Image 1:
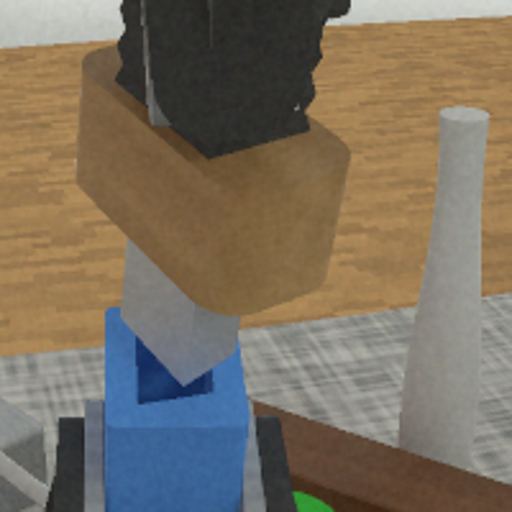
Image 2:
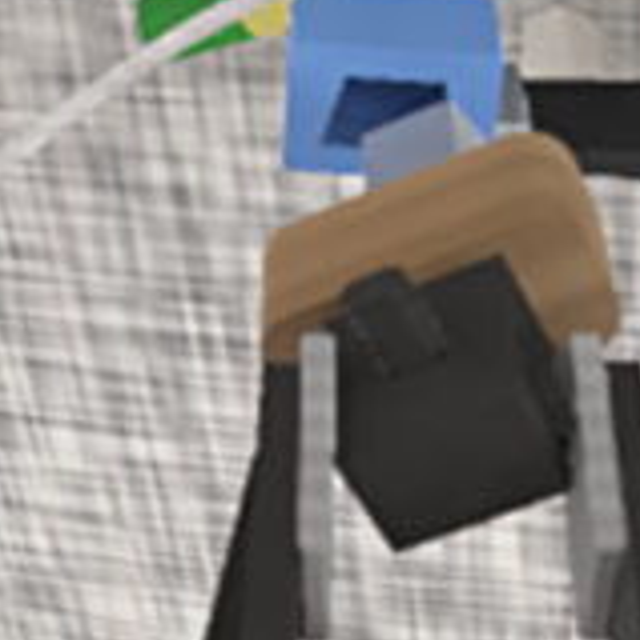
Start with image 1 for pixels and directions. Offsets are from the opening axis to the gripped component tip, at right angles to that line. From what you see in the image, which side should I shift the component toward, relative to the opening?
The left

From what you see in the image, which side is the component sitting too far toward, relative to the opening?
The right

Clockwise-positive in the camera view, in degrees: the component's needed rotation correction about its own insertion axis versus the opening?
30.5°

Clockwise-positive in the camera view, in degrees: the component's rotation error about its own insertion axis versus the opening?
-30.5°

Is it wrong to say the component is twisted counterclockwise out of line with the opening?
No

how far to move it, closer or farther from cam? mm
farther, 2.6 mm

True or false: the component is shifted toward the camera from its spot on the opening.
True

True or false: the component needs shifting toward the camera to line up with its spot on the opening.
False

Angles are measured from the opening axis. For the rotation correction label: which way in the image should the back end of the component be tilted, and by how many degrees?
Left, 3.3°

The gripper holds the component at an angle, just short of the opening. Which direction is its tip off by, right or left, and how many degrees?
Left, 3.3 degrees
